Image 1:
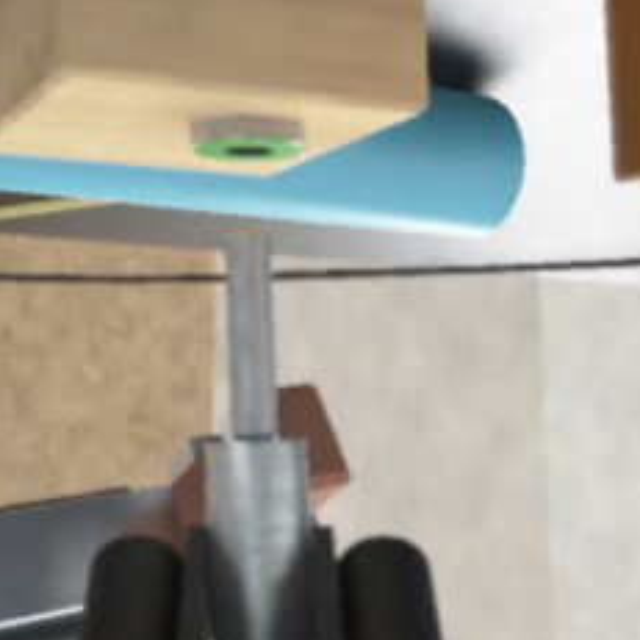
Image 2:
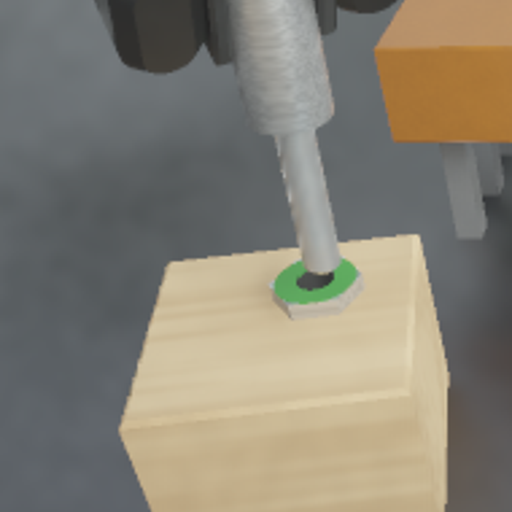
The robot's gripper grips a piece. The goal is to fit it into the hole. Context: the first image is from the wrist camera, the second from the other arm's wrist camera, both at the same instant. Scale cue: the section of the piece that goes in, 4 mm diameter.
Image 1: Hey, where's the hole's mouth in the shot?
(248, 151)
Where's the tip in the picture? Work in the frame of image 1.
(246, 231)
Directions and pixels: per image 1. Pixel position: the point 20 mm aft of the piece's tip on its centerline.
(256, 465)
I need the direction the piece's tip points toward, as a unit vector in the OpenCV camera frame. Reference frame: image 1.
[-0.04, -0.98, 0.21]
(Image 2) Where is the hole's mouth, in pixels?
(315, 279)
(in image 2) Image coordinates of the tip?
(323, 267)
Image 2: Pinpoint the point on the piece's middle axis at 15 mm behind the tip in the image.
(296, 141)
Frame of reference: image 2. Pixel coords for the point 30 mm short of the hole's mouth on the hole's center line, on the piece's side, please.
(248, 32)
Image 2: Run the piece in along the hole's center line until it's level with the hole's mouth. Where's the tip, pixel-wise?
(334, 310)
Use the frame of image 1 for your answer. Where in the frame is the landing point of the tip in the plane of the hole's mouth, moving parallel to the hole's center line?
(246, 167)
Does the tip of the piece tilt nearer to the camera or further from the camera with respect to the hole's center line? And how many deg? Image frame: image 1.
0°
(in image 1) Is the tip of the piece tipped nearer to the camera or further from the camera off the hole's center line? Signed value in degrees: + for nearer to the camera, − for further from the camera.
0
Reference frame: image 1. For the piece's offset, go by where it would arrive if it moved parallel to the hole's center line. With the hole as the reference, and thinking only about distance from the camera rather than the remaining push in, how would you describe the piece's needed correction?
Closer to the camera
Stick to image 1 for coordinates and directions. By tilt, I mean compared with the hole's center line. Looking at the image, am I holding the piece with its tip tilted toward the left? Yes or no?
Yes
